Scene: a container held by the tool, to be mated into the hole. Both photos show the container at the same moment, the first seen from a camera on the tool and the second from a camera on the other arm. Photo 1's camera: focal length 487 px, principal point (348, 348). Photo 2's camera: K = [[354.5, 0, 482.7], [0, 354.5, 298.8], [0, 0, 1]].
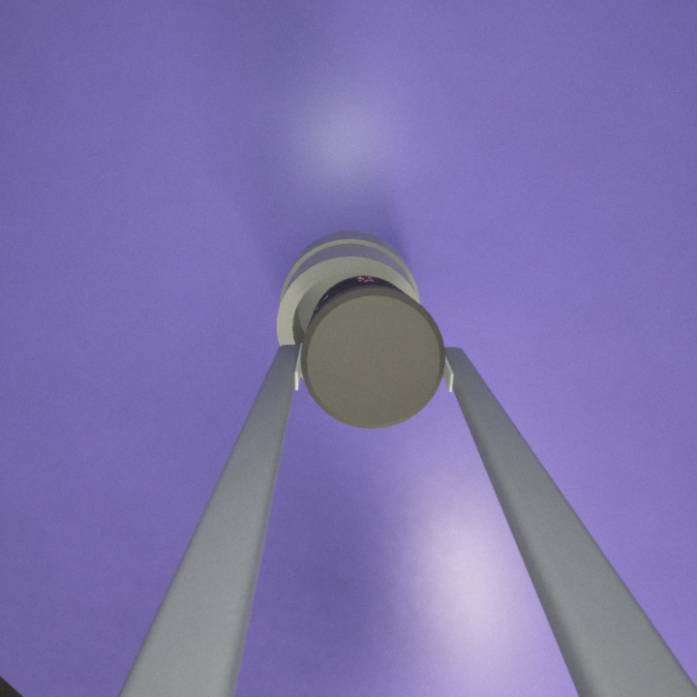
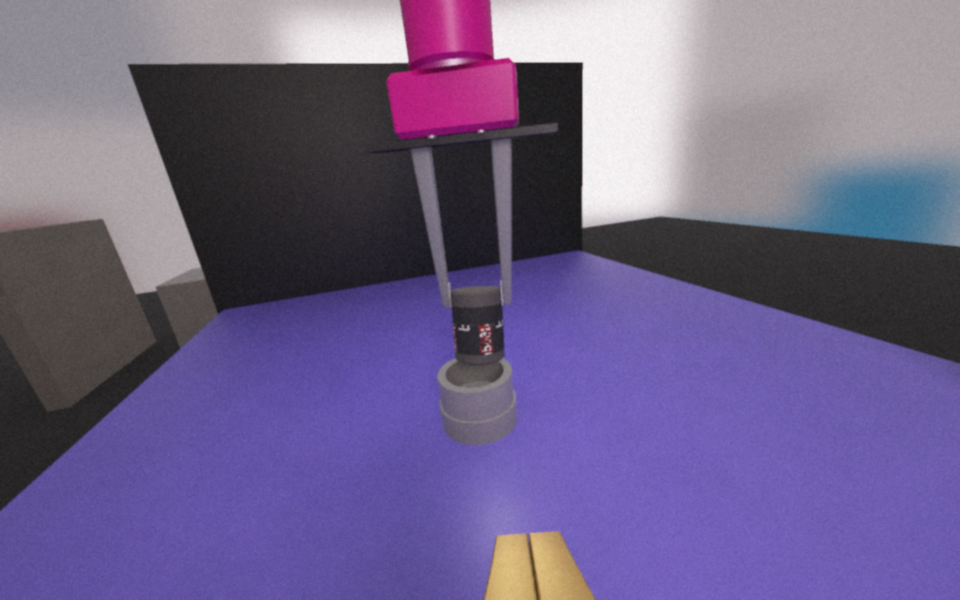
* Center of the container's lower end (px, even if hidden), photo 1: (363, 327)
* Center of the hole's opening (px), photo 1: (350, 329)
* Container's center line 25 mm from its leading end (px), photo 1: (366, 339)
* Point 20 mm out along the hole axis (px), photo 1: (351, 347)
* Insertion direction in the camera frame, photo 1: [-0.01, -0.39, 0.92]
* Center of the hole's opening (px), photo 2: (474, 371)
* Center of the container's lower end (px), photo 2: (480, 357)
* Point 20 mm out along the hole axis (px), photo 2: (472, 350)
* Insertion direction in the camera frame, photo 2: [0.09, 0.94, 0.33]
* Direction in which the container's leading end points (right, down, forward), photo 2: [0.06, 0.99, 0.15]
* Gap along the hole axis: 10.0 mm
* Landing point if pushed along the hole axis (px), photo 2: (481, 368)
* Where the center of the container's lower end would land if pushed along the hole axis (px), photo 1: (362, 319)
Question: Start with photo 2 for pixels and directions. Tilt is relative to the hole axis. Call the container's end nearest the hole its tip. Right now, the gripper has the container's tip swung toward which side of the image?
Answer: Left
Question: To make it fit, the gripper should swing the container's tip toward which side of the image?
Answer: Right
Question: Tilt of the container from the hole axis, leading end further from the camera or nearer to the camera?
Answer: Nearer
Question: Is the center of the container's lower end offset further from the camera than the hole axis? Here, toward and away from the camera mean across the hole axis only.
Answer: Yes
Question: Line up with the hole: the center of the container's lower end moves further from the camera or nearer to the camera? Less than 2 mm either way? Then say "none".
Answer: Nearer
